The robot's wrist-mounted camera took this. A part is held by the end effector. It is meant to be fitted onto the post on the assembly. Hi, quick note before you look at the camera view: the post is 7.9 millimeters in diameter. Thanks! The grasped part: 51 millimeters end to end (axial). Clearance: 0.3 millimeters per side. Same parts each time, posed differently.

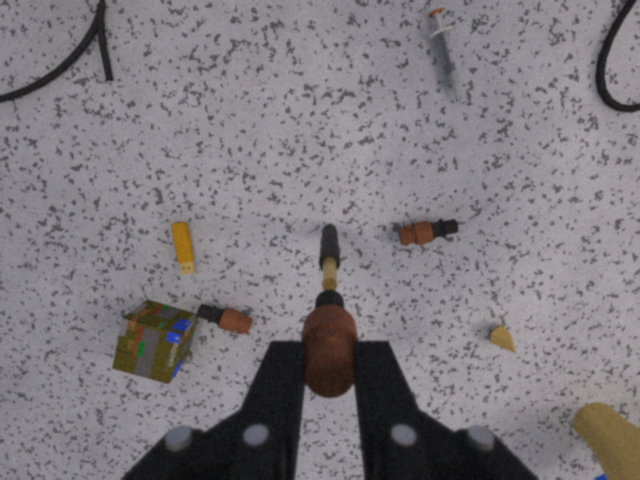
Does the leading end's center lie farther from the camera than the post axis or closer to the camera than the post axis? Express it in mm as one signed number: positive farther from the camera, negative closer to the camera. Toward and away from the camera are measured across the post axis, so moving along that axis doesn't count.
0.0

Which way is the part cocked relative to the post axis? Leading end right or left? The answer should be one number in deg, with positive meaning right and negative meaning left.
0.0

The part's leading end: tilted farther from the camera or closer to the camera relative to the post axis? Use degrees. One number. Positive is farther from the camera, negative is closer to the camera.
0.0

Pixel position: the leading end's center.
[329, 302]

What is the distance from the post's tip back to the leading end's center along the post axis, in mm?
21.4

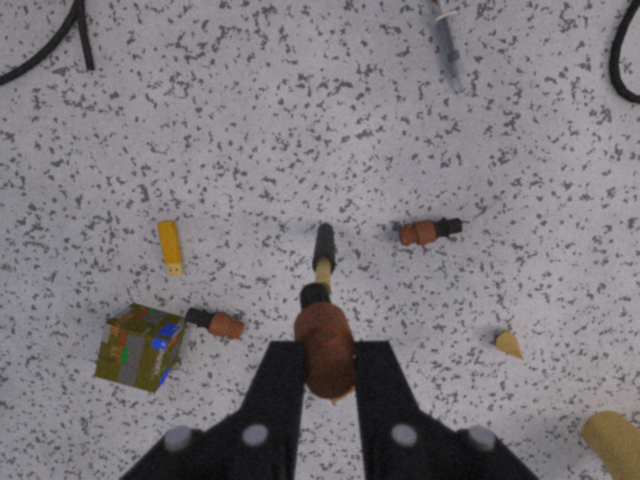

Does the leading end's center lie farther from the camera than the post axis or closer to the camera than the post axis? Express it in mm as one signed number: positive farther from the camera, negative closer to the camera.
0.4

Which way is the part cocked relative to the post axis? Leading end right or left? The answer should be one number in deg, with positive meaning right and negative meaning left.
-9.1

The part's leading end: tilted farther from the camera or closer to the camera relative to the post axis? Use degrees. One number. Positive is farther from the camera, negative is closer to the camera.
-4.7

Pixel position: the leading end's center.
[313, 295]

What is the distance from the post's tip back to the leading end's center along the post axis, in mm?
5.5

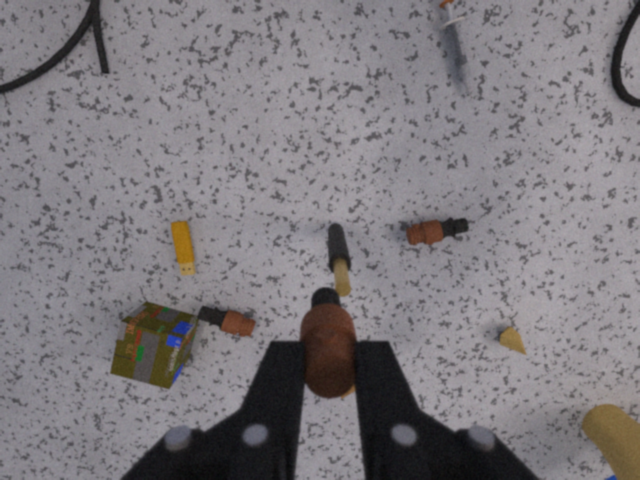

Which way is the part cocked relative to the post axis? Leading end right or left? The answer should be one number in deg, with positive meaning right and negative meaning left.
-1.7

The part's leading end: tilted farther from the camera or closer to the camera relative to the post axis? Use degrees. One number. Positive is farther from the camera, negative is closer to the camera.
-1.6

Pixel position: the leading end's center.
[325, 299]

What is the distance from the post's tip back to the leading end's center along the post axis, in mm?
11.8
